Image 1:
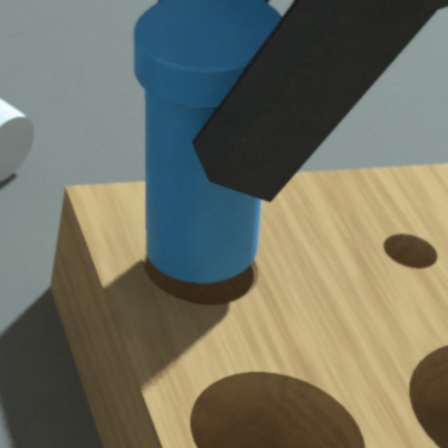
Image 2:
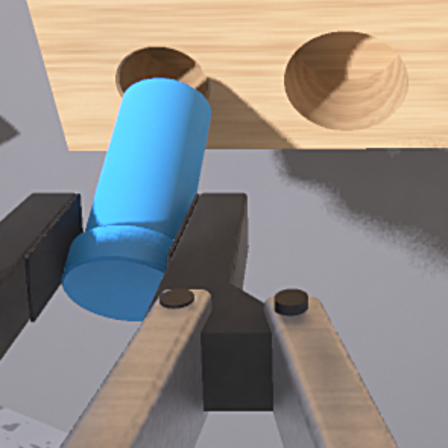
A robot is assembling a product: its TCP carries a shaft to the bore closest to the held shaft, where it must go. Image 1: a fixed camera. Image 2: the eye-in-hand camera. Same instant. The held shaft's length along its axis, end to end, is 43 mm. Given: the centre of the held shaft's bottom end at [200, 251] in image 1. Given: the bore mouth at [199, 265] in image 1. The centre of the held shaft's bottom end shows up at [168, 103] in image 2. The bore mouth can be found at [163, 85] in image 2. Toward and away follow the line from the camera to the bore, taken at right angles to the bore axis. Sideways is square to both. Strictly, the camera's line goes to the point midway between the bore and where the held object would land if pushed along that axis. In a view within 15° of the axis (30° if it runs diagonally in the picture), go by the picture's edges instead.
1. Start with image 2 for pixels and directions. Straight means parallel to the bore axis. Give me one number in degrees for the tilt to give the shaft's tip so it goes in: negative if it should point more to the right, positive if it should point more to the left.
-3°
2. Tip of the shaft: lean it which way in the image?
Right
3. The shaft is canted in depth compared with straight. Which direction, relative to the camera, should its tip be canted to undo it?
Away from the camera
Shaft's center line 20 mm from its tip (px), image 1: [204, 156]
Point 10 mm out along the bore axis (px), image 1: [211, 220]
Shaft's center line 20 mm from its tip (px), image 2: [149, 182]
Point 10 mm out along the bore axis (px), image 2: [153, 115]
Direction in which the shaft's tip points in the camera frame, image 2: [0.02, -0.71, 0.70]
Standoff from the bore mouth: 5 mm
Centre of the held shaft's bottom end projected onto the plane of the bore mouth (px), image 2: [172, 89]
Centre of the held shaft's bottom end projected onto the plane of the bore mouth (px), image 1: [195, 272]
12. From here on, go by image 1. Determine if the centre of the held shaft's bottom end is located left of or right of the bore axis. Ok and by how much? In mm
0 mm
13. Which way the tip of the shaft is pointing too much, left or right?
It points too much to the right.
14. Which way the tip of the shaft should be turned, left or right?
It should be turned to the left.
